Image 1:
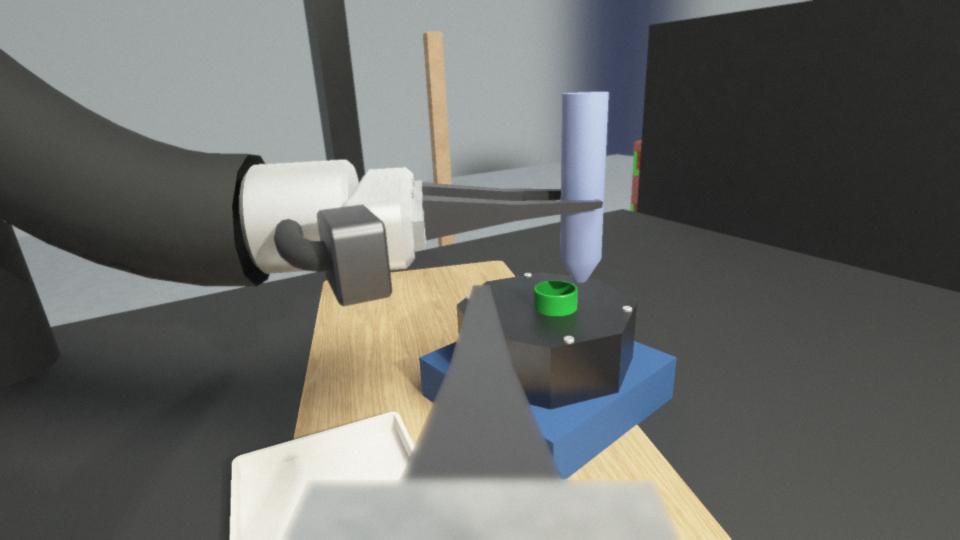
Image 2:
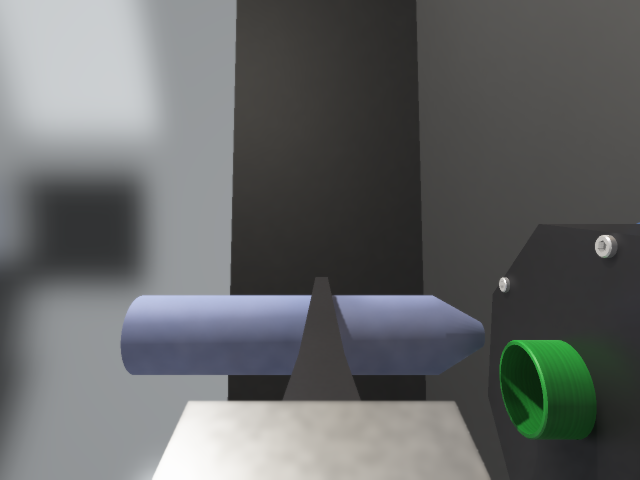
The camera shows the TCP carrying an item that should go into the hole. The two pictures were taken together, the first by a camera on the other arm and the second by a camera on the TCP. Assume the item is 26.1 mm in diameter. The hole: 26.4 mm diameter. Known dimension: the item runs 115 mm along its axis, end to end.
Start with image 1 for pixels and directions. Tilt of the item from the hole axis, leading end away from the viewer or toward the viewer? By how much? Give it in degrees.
0°
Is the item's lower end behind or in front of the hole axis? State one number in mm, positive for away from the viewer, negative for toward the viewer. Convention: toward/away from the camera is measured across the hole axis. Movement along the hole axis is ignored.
-7.1
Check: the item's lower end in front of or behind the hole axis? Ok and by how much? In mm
7.1 mm in front
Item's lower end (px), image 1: (579, 280)
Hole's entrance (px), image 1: (555, 288)
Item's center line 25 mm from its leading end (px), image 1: (580, 243)
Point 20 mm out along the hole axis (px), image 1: (556, 260)
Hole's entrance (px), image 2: (519, 387)
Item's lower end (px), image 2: (479, 334)
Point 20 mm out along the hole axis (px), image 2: (456, 387)
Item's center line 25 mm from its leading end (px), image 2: (406, 334)
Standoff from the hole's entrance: 9.0 mm
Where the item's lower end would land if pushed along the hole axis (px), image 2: (506, 334)
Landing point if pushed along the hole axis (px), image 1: (579, 292)
